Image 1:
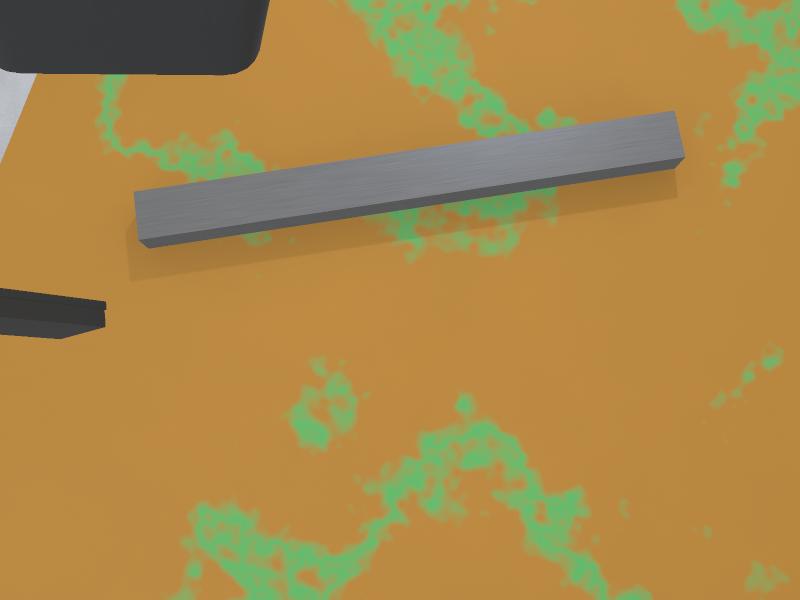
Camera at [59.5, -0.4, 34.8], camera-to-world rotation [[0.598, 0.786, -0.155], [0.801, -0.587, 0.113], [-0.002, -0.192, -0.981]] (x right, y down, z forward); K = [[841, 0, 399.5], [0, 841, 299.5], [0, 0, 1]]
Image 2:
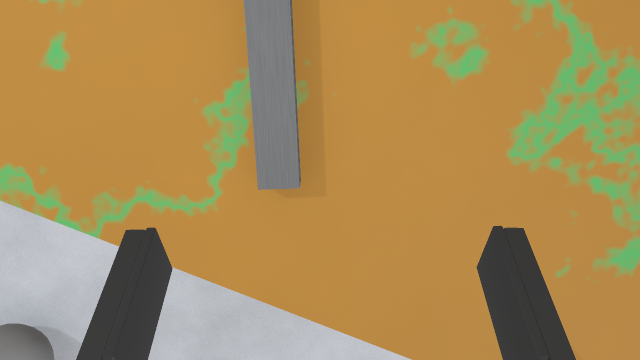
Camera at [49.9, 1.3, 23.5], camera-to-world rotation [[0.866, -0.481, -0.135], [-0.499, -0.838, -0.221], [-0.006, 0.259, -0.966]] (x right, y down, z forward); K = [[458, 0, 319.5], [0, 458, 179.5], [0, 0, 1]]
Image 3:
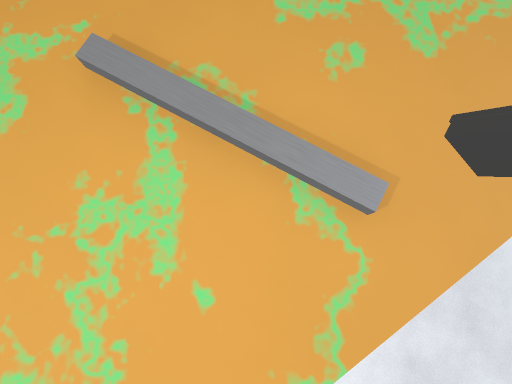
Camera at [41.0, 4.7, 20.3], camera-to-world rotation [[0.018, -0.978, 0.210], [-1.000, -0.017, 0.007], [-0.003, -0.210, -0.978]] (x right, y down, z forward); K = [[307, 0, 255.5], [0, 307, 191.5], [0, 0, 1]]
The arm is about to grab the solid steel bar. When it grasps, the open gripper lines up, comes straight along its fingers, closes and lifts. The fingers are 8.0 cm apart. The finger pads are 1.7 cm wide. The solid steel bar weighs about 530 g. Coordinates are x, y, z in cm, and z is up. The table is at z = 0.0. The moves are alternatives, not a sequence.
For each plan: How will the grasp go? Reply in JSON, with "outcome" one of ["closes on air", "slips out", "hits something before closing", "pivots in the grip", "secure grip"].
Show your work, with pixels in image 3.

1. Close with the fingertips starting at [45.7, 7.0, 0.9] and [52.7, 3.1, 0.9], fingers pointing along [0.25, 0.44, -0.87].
Open fingertips: [222, 183] and [283, 87]
Their height above the table: 0.9 cm
Way in: clear.
The fingers overlap it by 1.1 cm from their tips.
Width at the pads: 2.0 cm
Once gripped, the pads press on it head-on.
Weight: about 530 g
Center of mass: [225, 120]
The pads can hold that.
Answer: {"outcome": "secure grip"}

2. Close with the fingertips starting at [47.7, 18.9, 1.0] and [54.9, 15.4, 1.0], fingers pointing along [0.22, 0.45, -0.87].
Open fingertips: [44, 150] and [109, 55]
Their height above the table: 1.0 cm
Way in: a finger hits the solid steel bar at [121, 58].
Answer: {"outcome": "hits something before closing"}

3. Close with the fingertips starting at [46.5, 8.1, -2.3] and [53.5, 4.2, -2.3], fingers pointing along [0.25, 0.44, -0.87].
Open fingertips: [213, 182] and [266, 99]
Their height above the table: -2.3 cm
Way in: a finger hits the table at [295, 95].
Answer: {"outcome": "hits something before closing"}

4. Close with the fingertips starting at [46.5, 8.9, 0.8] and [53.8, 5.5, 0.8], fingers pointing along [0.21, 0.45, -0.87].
Open fingertips: [194, 170] and [248, 72]
Their height above the table: 0.8 cm
Way in: clear.
The fingers overlap it by 1.1 cm from their tips.
Width at the pads: 2.1 cm
Once gripped, the pads press on it head-on.
Weight: about 530 g
Center of mass: [225, 120]
The pads can hold that.
Answer: {"outcome": "secure grip"}

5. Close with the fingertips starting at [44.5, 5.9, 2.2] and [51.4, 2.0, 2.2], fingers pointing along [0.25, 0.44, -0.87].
Open fingertips: [237, 198] and [301, 93]
Their height above the table: 2.2 cm
Way in: clear.
Between the pads: nothing. They close 0.5 cm short of it.
Answer: {"outcome": "closes on air"}
